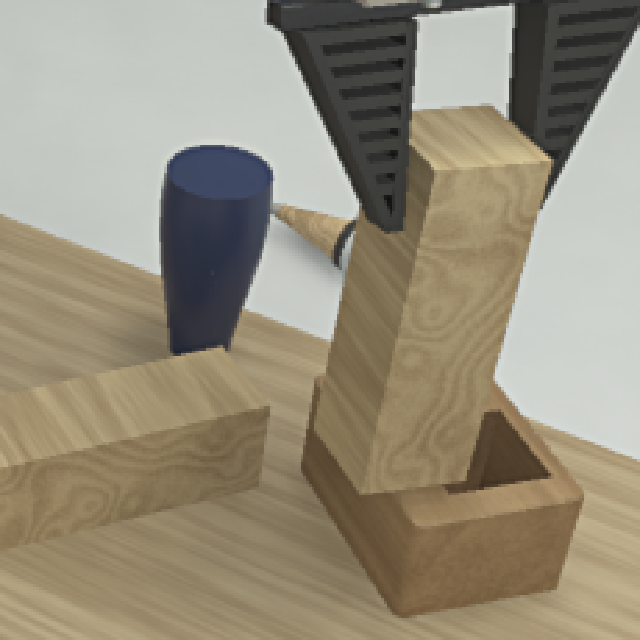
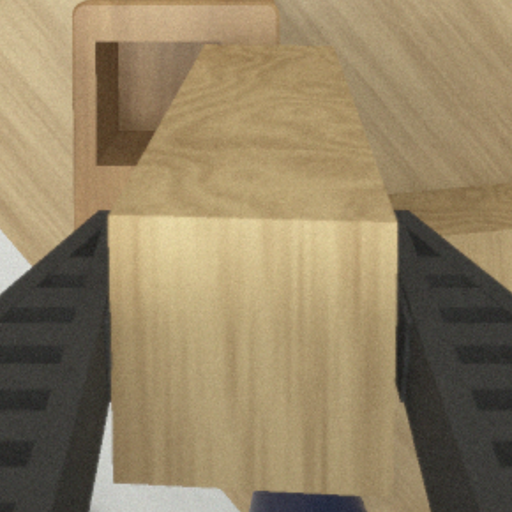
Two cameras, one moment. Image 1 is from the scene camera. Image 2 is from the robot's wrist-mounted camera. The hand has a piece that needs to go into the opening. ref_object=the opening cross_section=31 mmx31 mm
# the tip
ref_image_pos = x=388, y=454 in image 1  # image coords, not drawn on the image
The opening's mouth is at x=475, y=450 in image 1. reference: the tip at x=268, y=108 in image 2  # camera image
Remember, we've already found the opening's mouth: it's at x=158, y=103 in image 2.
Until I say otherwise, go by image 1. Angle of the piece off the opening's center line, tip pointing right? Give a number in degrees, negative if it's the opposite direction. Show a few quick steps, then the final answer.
Tip at x=388, y=454
50 mm back along its center line: x=426, y=296
If it were straight, that would be at x=420, y=301
The difference has a component of 4.4 px right
At about 4.01 px/mm, that's 4.4 / 4.01 = 1.1 mm
Its back end leans asin(1.1 / 50) = 1° that way, so its tip points left
Answer: -1
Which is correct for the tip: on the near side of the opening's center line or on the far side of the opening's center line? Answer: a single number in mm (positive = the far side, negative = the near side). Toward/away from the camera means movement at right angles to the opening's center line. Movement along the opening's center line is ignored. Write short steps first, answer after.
Image 1: tip at x=388, y=454, opening at x=475, y=450
Image 2: tip at x=268, y=108, opening at x=158, y=103
Let g be the gap along the axis, d the offset away from image 1's camera, and s the offset to the right in image 1
s ≈ -22.4 mm
In image 1 it looks -6.1 mm out along the axis: 0.8 g + 0.6 d + 0.02 s = -6.1
In image 2 it looks -10.8 mm out along the axis: 0.26 g + 0.96 d - 0.11 s = -10.8
Solving: g = 4.1 mm, d = -14.9 mm
Answer: -14.9
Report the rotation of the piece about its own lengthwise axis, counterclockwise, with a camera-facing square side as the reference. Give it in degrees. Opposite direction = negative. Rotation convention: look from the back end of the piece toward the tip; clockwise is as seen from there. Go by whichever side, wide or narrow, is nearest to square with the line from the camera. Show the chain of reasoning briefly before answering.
Across its tip, its midline runs from x=336, y=460 to x=439, y=448
Square to the camera, that would run from x=332, y=441 to x=444, y=467
So it's rolled about 33° counterclockwise
Answer: 33
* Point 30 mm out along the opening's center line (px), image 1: x=497, y=363
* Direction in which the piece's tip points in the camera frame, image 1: [-0.06, 0.80, 0.60]
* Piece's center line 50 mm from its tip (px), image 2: x=262, y=190
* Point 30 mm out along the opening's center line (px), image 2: x=140, y=138
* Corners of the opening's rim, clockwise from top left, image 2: x=95, y=41, x=221, y=41, x=221, y=166, x=96, y=165
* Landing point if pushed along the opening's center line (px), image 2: x=268, y=104
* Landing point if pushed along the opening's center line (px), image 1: x=385, y=465
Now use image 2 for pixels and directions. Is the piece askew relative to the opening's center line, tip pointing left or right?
Right
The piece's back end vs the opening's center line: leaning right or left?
Left
